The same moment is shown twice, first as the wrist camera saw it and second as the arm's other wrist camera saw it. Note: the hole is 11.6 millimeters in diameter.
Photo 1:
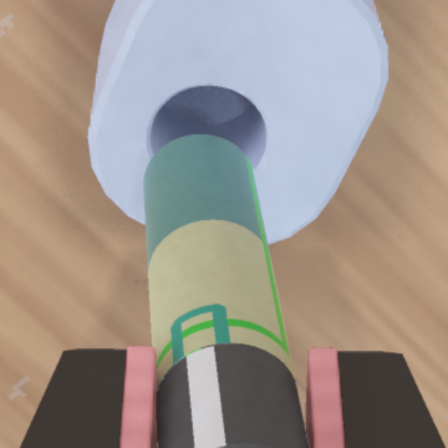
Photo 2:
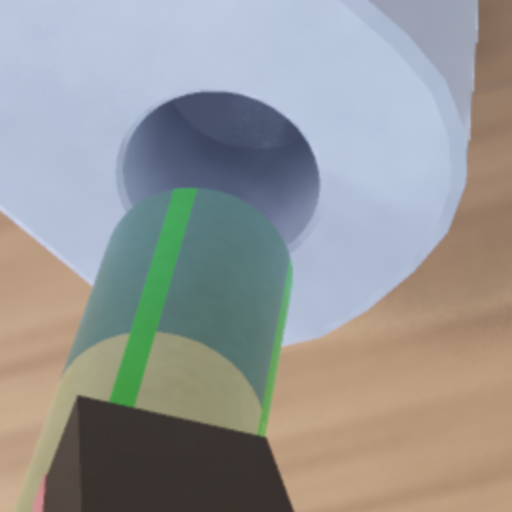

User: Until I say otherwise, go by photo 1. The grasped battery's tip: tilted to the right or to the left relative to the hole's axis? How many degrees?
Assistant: 3 degrees left

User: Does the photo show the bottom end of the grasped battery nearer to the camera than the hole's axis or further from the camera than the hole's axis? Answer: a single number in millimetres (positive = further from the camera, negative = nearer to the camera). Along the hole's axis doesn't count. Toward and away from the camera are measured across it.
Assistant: 0
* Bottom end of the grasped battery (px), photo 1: (198, 181)
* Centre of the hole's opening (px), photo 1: (208, 139)
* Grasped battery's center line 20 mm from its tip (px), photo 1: (214, 302)
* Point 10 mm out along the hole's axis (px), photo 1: (209, 190)
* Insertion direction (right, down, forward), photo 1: [0.03, -0.43, 0.90]
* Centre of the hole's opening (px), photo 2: (219, 181)
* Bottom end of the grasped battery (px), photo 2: (199, 268)
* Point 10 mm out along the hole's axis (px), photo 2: (194, 273)
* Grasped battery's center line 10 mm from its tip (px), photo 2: (174, 363)
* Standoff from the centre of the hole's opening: 8 mm
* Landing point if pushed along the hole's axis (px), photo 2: (218, 197)
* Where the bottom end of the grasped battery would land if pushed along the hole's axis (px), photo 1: (197, 142)

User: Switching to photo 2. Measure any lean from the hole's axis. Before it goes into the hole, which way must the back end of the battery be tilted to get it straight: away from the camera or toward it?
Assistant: The back end must be tilted 3° away from the camera.

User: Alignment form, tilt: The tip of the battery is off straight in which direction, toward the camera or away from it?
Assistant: The tip is off straight by 3° away from the camera.

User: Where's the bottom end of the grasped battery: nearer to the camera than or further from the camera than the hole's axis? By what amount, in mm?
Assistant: 1 mm further

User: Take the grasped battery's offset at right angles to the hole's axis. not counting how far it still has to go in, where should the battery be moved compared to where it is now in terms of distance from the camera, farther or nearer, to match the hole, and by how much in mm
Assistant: nearer, 1 mm
